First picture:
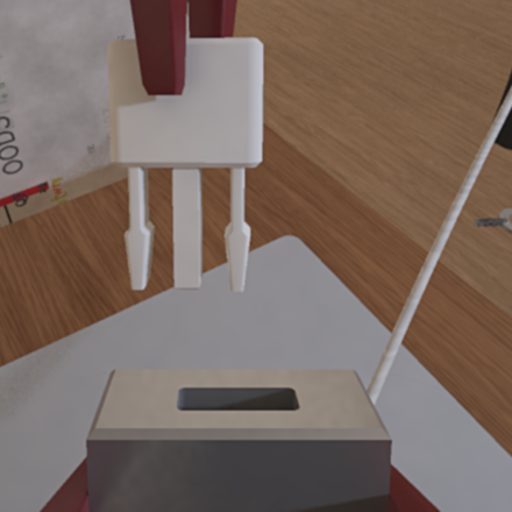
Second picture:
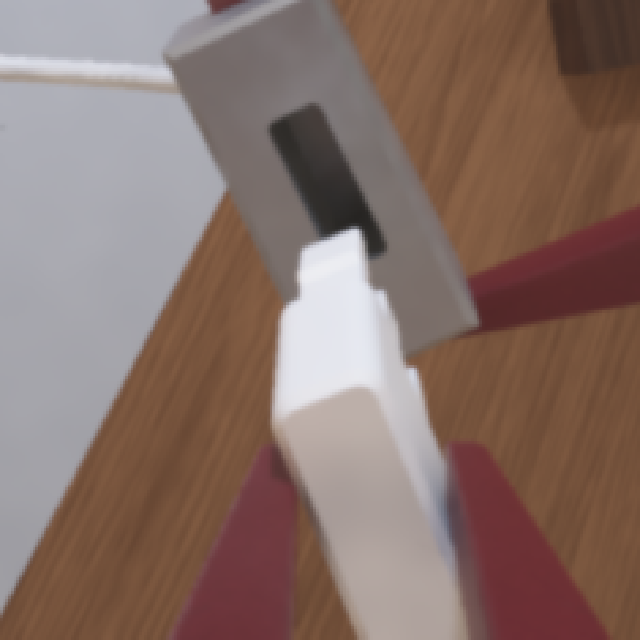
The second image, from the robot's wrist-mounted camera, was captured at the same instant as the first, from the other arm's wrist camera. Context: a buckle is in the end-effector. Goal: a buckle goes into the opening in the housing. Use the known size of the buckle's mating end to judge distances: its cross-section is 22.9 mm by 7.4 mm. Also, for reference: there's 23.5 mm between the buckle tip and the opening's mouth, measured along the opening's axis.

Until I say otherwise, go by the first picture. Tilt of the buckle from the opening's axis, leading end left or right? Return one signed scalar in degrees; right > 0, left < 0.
0.3
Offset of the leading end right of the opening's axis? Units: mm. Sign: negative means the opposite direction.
-9.3
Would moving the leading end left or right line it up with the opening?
right
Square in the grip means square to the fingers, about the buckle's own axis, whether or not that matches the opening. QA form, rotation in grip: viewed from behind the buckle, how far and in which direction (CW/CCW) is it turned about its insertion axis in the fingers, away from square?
22.0° CCW
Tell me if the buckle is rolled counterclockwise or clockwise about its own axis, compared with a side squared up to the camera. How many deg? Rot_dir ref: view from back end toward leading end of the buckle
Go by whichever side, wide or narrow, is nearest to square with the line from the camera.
6.4° clockwise
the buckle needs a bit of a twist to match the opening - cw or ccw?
ccw
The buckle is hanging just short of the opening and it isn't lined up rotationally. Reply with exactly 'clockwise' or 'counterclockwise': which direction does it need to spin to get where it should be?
counterclockwise
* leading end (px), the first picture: [189, 283]
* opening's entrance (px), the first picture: [237, 398]
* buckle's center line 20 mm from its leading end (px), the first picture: [187, 179]
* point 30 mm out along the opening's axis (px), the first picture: [238, 250]
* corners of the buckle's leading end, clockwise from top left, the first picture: [139, 275], [243, 277], [243, 291], [131, 289]
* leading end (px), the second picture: [361, 316]
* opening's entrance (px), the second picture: [327, 188]
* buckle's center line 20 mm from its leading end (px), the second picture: [367, 394]
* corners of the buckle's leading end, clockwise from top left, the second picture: [300, 250], [358, 227], [421, 383], [364, 406]
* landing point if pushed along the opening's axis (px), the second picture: [355, 248]
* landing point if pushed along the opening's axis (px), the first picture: [189, 398]
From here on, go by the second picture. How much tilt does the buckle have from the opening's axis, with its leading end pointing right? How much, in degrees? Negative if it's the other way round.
-0.1
